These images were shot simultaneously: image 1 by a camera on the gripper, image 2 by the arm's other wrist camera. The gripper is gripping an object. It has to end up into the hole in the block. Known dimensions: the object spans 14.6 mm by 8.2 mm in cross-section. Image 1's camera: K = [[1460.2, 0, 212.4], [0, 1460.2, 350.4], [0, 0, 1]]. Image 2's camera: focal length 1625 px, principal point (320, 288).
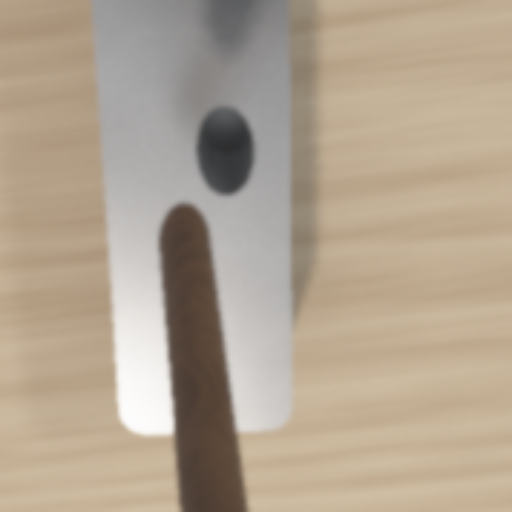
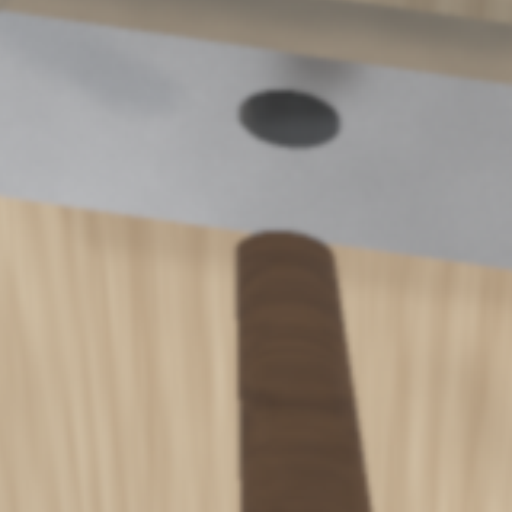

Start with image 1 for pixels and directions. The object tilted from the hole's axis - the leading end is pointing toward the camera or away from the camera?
Toward
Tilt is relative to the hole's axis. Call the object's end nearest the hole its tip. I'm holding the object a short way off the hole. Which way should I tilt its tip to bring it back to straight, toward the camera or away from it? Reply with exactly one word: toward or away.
away
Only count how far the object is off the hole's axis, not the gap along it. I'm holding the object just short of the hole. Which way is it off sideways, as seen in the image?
Left.
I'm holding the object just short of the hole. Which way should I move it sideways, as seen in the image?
Right.
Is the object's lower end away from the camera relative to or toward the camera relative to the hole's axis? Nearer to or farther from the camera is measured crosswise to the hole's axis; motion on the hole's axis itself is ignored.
Away
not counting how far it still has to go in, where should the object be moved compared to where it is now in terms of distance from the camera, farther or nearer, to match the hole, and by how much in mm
nearer, 3.0 mm
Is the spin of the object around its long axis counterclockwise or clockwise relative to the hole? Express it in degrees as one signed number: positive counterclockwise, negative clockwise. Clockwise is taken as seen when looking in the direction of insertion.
-2
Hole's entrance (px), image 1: (225, 151)
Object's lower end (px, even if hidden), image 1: (184, 242)
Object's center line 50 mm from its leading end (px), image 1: (206, 441)
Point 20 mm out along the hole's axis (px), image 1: (224, 196)
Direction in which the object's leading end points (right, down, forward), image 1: [-0.07, -0.57, 0.82]
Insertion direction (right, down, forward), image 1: [0.02, -0.48, 0.88]
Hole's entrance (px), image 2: (289, 119)
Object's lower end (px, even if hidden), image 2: (285, 254)
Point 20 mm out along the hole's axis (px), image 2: (279, 176)
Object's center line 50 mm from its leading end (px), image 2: (300, 440)
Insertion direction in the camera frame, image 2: [0.06, -0.51, 0.86]
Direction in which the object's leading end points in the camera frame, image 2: [-0.06, -0.45, 0.89]
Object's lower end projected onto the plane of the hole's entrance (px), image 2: (300, 155)
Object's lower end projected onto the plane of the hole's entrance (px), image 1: (190, 166)
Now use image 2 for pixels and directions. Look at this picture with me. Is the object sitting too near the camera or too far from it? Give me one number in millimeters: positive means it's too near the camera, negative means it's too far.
-6.1 mm
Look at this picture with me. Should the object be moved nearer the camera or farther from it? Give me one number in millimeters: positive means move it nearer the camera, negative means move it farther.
+6.1 mm
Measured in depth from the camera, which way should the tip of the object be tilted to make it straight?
Toward the camera
